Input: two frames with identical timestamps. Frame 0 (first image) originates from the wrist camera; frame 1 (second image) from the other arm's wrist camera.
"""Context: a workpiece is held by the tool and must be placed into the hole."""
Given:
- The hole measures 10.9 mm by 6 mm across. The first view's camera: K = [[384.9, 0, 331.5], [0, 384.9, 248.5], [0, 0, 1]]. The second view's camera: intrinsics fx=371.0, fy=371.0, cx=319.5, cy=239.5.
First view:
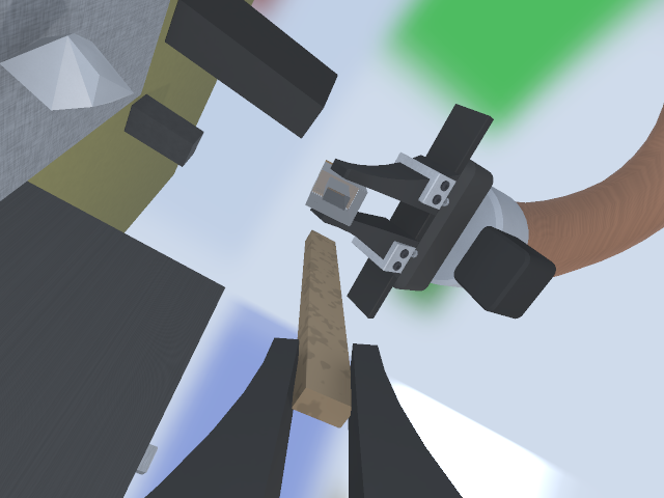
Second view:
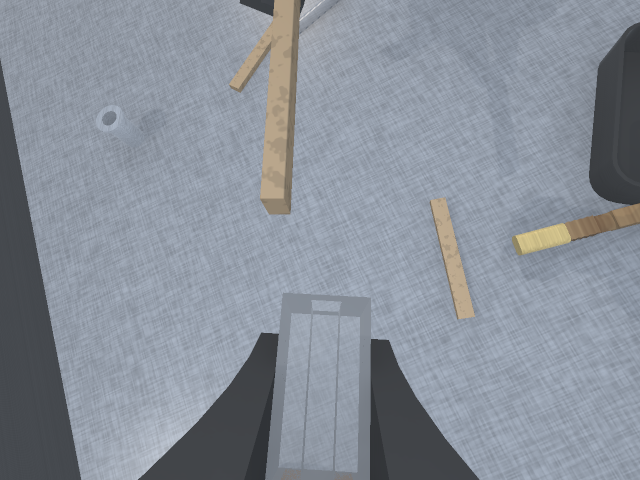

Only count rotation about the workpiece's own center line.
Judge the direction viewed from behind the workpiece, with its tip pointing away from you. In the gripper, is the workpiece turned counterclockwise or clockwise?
Clockwise
